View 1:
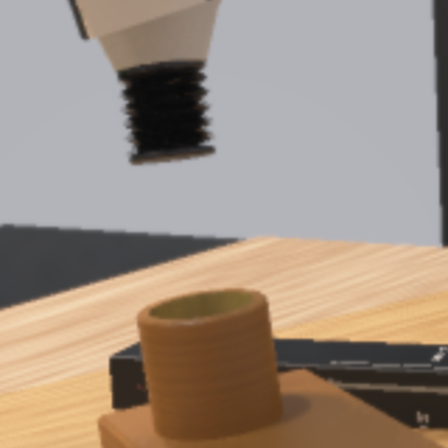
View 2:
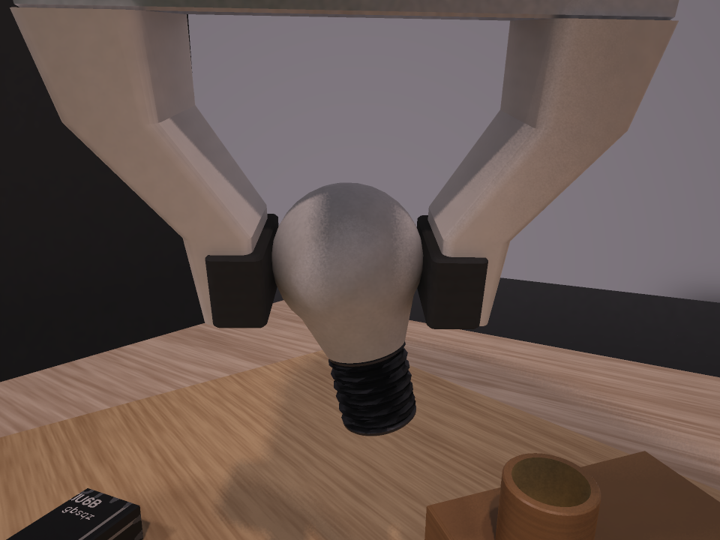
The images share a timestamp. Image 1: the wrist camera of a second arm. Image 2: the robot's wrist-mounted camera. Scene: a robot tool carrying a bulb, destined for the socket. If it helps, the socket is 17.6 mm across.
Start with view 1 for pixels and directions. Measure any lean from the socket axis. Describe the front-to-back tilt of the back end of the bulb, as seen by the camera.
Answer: Leaning away from the camera
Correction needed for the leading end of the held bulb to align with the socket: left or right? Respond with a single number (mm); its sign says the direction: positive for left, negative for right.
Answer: -1.2
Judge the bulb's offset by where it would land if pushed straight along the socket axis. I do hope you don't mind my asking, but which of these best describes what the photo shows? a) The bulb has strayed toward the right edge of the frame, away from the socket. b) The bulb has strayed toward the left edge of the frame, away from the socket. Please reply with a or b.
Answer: b
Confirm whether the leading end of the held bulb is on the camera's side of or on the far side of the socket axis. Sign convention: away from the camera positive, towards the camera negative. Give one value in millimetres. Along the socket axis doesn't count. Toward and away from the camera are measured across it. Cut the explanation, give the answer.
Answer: 40.9
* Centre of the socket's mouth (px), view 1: (201, 305)
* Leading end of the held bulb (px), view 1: (172, 158)
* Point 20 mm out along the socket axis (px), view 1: (183, 186)
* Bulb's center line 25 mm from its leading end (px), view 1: (155, 23)
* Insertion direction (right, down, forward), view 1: [0.14, 0.96, 0.24]
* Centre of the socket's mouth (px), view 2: (550, 480)
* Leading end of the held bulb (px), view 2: (379, 415)
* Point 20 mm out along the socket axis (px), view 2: (560, 404)
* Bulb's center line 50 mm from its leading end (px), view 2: (333, 189)
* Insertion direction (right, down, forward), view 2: [-0.01, 0.96, 0.26]
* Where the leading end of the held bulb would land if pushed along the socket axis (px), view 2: (377, 488)
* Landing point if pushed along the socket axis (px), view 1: (187, 258)
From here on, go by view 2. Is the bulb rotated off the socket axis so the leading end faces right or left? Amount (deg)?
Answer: Right, 12 deg
